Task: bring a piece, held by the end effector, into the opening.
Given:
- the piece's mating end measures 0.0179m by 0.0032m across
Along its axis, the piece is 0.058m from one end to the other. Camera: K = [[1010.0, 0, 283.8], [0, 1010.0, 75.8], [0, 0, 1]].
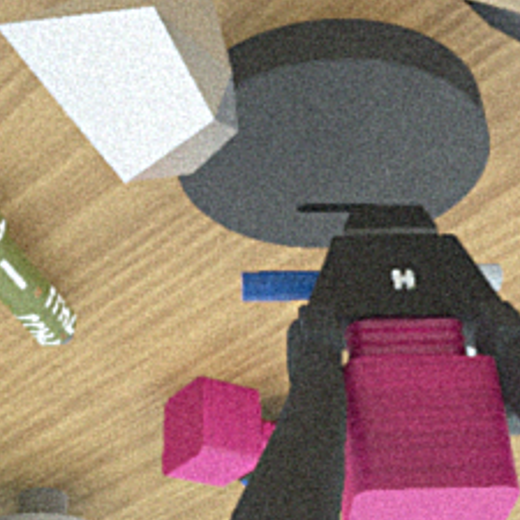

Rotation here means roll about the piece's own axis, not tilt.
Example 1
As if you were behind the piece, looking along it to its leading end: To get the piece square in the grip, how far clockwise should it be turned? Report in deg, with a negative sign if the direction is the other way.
0
